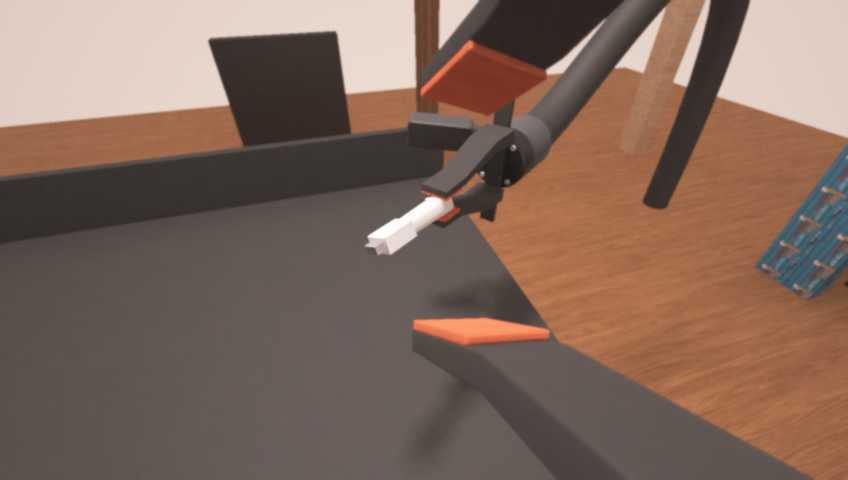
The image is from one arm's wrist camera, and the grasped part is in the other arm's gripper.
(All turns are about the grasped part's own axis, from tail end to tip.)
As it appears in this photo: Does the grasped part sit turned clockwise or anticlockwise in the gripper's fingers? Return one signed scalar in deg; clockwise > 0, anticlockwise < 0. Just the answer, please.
-21

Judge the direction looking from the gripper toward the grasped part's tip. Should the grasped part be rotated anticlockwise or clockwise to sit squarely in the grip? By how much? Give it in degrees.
21° anticlockwise

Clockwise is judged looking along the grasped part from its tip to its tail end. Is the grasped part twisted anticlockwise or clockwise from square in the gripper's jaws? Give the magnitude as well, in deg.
21° anticlockwise
